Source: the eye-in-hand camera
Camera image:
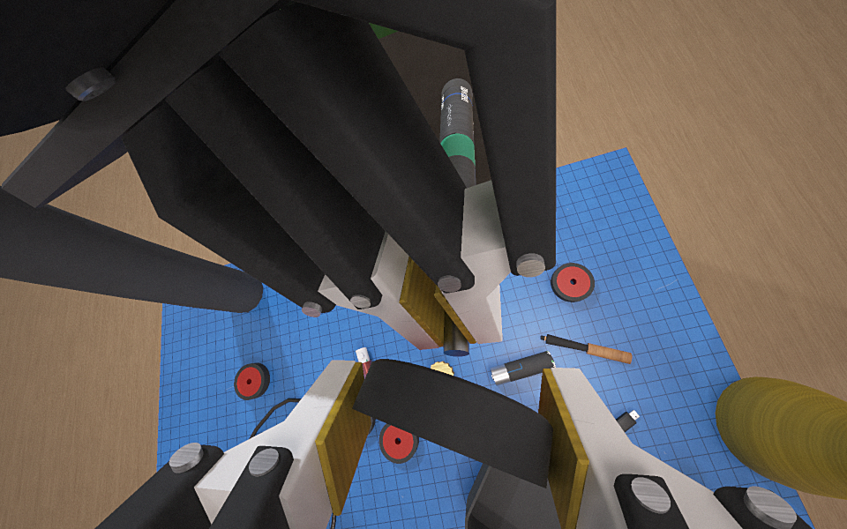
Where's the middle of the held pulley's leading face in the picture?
[455, 394]
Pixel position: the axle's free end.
[456, 353]
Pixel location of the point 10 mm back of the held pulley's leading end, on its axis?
[444, 436]
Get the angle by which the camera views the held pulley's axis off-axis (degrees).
82 deg
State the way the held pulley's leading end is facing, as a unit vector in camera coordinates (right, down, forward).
[0.33, -0.82, 0.47]
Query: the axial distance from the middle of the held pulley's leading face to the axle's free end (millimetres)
10.2 mm
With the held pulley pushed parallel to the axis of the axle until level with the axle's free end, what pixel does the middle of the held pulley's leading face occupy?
[455, 354]
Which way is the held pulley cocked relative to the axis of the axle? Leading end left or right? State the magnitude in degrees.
right, 16 deg
